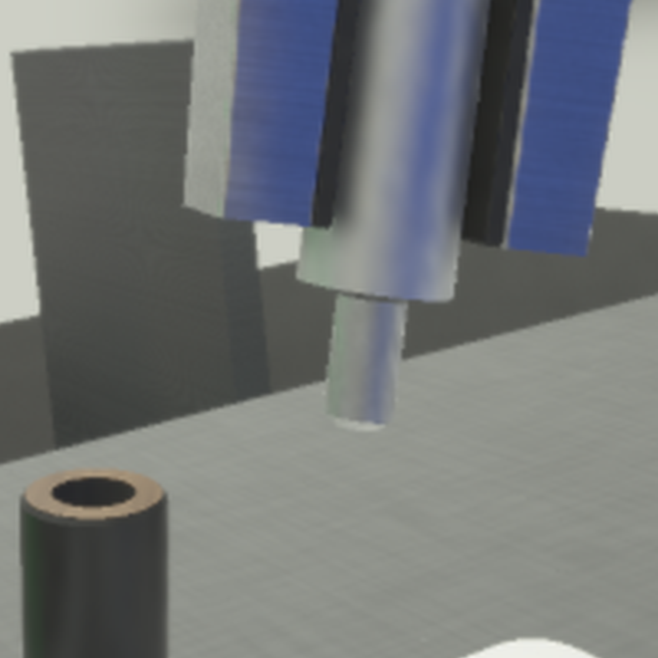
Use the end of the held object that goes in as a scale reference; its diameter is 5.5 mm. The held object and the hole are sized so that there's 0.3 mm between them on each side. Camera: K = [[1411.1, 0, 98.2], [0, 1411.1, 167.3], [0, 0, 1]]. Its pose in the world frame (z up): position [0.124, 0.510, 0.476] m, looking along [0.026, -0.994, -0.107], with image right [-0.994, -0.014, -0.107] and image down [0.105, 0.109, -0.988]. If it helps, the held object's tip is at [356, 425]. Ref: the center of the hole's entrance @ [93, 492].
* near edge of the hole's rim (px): [89, 508]
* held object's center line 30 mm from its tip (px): [403, 46]
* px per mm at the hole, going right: 14.0
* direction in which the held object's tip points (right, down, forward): [-0.12, 0.99, 0.04]
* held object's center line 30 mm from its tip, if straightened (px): [360, 43]
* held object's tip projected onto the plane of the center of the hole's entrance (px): [356, 439]

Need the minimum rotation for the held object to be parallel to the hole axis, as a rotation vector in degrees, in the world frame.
[-6, 7, -1]

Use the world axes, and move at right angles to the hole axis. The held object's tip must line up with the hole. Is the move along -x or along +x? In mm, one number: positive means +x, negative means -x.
20.4

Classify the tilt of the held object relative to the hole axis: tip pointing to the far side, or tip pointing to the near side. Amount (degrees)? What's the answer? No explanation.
near side, 6°

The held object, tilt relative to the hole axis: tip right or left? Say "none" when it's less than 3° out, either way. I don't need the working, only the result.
left

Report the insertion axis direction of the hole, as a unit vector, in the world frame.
[0.09, -0.02, -1.00]

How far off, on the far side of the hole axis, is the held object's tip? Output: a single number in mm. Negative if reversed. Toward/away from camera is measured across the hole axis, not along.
12.6

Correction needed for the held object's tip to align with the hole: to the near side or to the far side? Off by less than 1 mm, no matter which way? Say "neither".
near side

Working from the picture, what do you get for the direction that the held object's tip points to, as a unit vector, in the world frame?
[0.22, 0.08, -0.97]
